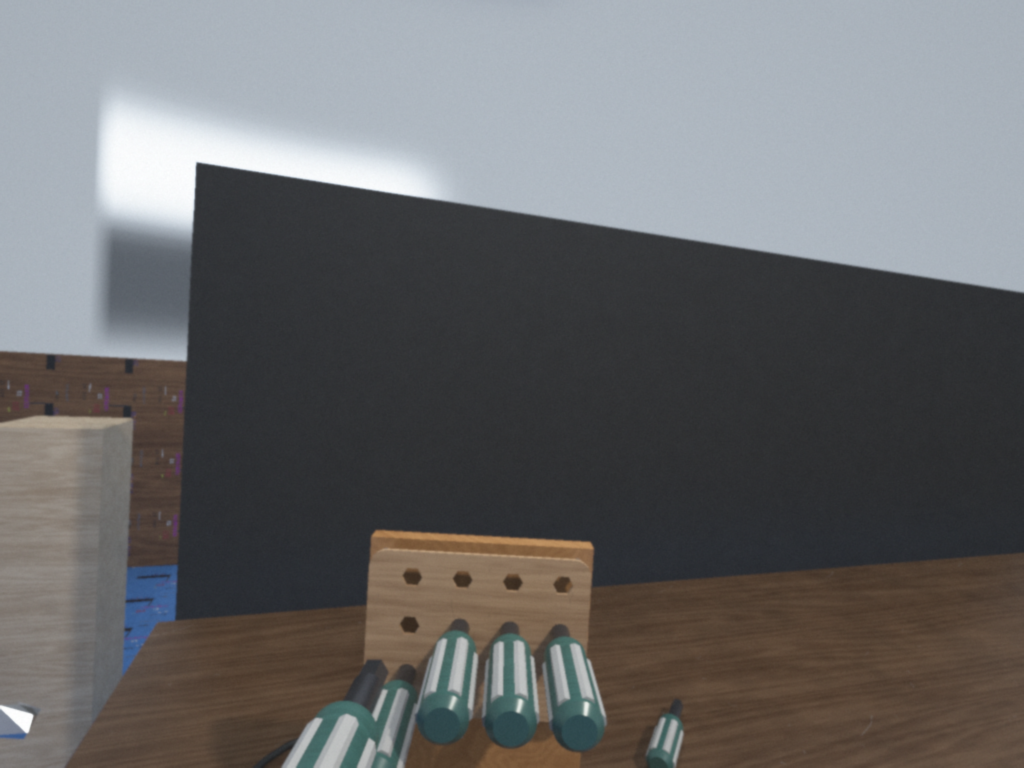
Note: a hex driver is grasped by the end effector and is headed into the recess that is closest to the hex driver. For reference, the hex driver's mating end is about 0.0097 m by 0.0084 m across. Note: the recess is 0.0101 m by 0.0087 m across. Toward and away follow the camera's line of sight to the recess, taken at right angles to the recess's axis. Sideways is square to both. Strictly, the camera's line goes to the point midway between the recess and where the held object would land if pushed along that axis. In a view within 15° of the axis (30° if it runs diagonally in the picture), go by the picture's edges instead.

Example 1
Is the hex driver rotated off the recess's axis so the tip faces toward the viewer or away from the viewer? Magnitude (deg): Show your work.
If it were straight, the hex driver would be seen about 31° from end-on
It's seen about 30° from end-on
Its rear end leans 31 - 30 = 1° toward the viewer, so its tip points away from the viewer
Answer: 1° away
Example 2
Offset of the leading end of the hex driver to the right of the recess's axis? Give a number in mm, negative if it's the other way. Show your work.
Tip at [374, 671], recess at [411, 577]
Gap along the axis ≈ 82.0 mm
Pushed straight in, it lands at [415, 577]
Its miss has a component of 3.7 px to the right
Scale that way ≈ 2.07 px/mm
Offset = 3.7 / 2.07 = 1.8 mm
Answer: 1.8
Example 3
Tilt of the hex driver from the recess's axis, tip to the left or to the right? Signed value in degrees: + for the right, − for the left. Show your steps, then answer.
Tip at [374, 671]
30 mm back along its center line: [347, 727]
If it were straight, that would be at [348, 730]
The difference has a component of 2.1 px to the left
At about 3.59 px/mm, that's 2.1 / 3.59 = 0.6 mm
Its rear end leans asin(0.6 / 30) = 1° that way, so its tip points to the right
Answer: 1
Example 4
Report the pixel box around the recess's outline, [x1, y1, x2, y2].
[402, 568, 421, 586]
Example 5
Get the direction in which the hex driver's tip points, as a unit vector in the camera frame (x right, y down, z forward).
[0.00, 0.00, 1.00]
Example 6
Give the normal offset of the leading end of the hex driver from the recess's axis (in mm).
1.9
